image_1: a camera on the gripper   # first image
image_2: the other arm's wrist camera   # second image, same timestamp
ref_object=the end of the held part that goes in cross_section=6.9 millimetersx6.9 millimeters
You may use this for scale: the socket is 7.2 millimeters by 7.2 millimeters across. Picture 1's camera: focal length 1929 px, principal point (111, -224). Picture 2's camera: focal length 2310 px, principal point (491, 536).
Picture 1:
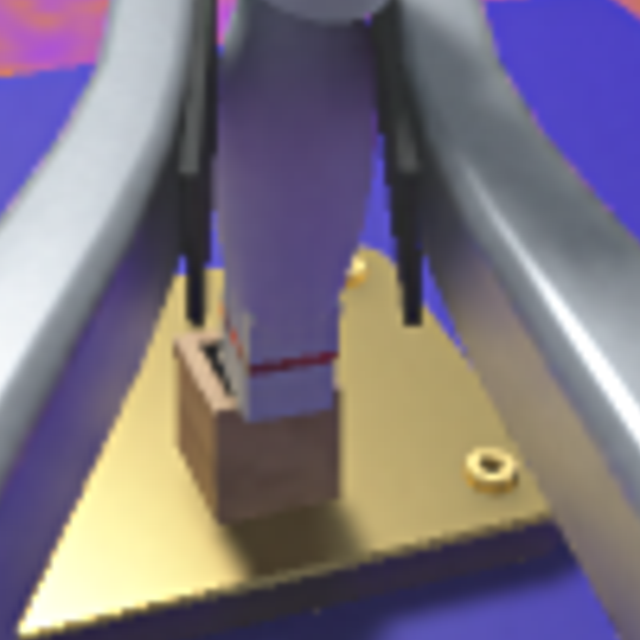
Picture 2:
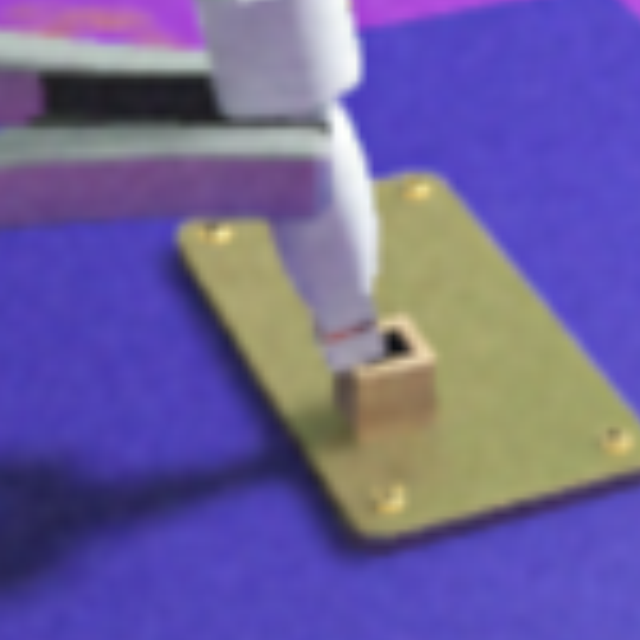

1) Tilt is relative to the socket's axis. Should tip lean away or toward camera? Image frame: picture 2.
toward
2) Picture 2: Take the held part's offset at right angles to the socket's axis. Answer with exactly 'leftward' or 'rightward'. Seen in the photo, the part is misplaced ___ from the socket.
leftward
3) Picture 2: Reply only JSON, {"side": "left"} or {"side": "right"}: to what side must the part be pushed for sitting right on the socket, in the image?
{"side": "right"}
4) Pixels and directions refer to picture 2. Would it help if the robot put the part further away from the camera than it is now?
Yes
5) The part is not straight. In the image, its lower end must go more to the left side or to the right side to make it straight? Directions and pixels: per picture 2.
left
